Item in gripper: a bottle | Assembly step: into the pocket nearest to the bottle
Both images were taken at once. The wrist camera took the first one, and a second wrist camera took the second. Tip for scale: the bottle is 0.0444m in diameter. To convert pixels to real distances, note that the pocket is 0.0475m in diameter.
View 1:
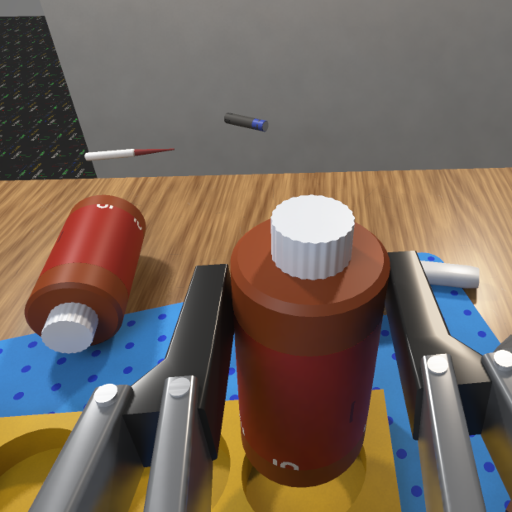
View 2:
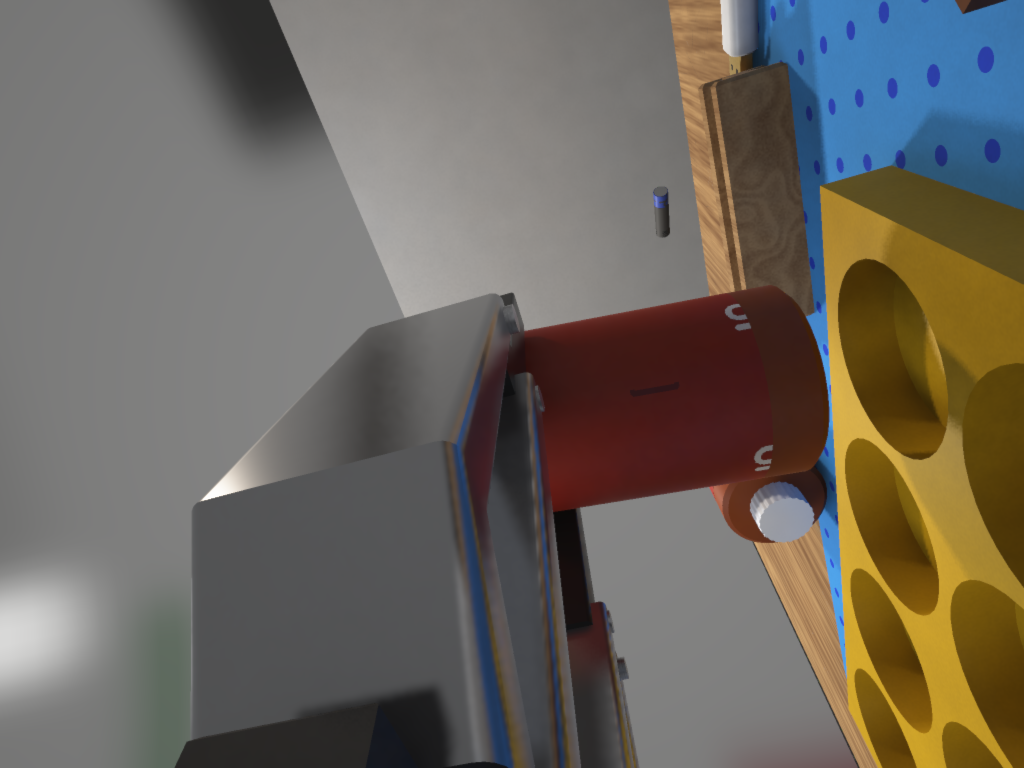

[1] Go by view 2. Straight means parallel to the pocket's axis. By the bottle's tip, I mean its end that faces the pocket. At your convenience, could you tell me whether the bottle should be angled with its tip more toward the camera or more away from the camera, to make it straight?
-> Toward

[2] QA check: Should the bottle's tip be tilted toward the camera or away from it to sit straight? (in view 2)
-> The tip should be tilted 3.0° toward the camera.

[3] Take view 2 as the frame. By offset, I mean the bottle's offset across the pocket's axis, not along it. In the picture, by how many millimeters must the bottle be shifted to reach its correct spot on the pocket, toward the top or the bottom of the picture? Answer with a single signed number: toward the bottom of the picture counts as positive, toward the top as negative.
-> +1.4 mm

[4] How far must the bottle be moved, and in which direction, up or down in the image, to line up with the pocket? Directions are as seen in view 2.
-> 1.4 mm down

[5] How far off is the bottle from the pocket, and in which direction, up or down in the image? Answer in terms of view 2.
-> 1.4 mm up

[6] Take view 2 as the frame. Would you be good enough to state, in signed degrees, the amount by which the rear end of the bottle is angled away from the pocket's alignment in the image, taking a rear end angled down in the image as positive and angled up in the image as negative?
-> -4.1°

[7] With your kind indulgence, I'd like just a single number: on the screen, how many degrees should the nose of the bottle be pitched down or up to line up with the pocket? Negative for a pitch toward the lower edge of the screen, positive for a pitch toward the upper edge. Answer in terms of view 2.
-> +4.1°
